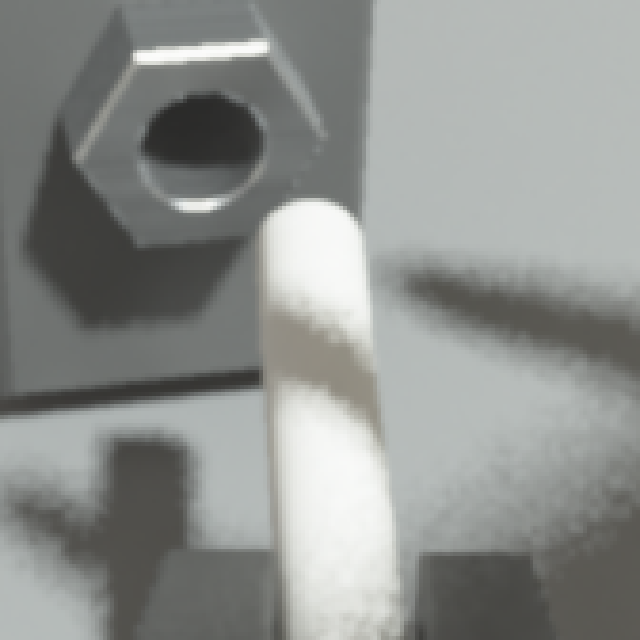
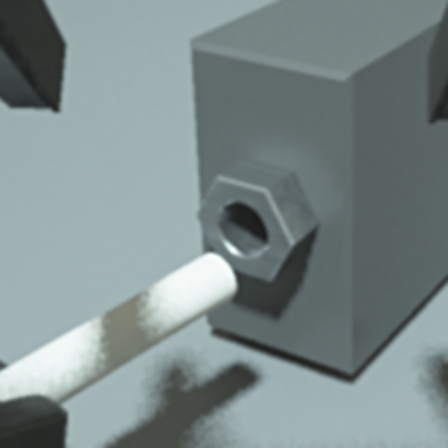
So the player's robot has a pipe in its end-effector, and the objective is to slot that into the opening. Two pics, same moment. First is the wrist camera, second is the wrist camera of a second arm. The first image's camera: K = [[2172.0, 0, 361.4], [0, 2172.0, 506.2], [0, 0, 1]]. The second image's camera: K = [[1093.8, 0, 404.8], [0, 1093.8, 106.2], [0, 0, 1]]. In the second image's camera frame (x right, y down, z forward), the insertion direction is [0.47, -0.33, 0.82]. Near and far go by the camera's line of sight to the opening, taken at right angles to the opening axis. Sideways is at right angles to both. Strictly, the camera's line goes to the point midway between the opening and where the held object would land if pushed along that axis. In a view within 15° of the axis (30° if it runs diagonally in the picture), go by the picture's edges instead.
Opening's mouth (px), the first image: (202, 151)
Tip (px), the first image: (308, 245)
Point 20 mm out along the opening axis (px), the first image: (261, 312)
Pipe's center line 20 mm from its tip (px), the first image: (325, 440)
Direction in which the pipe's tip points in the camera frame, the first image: [-0.07, -0.69, 0.72]
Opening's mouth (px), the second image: (242, 230)
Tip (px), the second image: (217, 277)
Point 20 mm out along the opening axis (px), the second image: (157, 290)
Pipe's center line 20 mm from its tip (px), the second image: (103, 345)
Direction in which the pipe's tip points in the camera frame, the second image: [0.62, -0.33, 0.72]
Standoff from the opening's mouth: 13 mm
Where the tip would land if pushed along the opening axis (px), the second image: (268, 238)
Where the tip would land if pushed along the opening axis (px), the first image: (269, 146)
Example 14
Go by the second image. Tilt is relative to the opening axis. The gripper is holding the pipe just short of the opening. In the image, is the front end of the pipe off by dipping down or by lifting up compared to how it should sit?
down
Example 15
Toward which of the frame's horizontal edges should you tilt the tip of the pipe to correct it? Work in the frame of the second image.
Toward the top edge
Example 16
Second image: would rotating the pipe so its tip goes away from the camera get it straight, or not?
yes
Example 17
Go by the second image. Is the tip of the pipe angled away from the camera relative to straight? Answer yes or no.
no
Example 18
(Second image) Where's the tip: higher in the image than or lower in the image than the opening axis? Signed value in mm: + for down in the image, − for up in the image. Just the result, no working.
+3
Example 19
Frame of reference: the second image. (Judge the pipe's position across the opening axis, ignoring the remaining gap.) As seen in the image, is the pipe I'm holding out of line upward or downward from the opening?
downward
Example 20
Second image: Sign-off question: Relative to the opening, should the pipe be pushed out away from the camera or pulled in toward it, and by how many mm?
Out away from the camera, 3 mm
